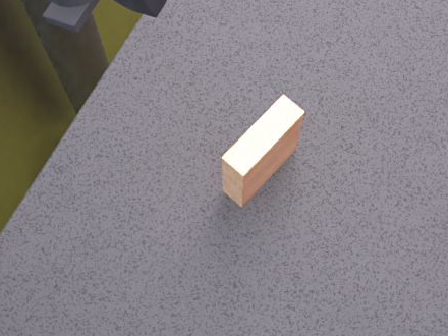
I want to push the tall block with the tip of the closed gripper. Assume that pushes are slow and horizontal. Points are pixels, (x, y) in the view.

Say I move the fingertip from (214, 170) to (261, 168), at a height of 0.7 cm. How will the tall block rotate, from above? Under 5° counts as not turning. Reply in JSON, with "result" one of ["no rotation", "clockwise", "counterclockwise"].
{"result": "counterclockwise"}
